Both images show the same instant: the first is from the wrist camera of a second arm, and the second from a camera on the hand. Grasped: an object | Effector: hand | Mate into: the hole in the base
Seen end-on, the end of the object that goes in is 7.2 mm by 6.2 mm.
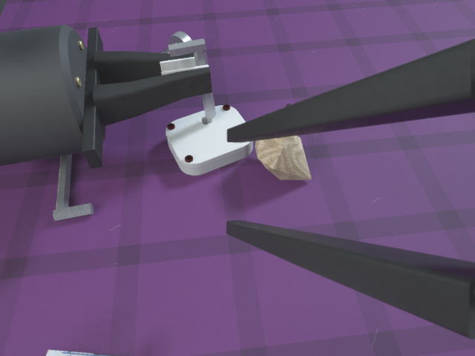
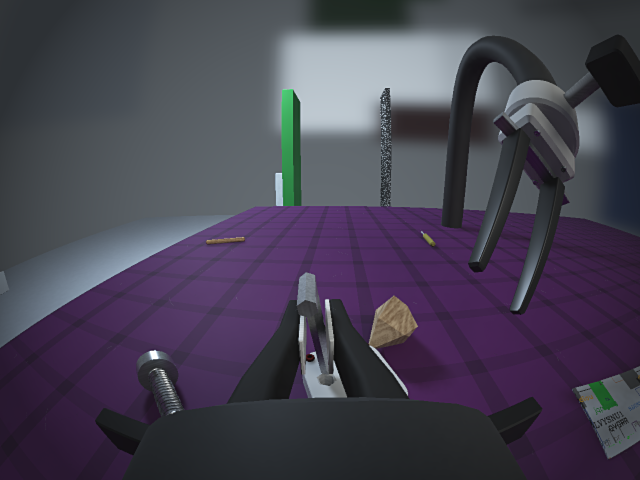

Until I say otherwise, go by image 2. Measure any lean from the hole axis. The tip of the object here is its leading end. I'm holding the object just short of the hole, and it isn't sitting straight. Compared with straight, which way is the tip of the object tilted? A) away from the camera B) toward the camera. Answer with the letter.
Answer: A
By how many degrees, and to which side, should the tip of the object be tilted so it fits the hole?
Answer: 9° to the left
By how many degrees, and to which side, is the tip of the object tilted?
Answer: 9° to the right
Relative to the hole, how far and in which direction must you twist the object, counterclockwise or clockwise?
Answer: Twist it 14° counterclockwise.
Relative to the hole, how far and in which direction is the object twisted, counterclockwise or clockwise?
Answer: It's twisted 14° clockwise.
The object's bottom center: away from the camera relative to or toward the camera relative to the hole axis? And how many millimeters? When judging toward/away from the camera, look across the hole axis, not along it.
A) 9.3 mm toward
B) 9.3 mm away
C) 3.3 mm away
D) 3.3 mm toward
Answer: C
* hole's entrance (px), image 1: (206, 119)
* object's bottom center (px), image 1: (210, 116)
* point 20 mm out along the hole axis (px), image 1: (203, 96)
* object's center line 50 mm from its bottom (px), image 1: (198, 42)
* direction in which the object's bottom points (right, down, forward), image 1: [0.10, 0.72, 0.69]
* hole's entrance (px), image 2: (326, 379)
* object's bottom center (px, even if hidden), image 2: (327, 370)
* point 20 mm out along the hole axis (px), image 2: (326, 348)
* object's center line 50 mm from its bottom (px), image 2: (306, 280)
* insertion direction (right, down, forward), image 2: [0.01, 0.97, 0.25]
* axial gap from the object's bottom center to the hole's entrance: 3.1 mm
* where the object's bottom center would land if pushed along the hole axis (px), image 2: (327, 374)
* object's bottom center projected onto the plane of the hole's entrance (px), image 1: (211, 119)
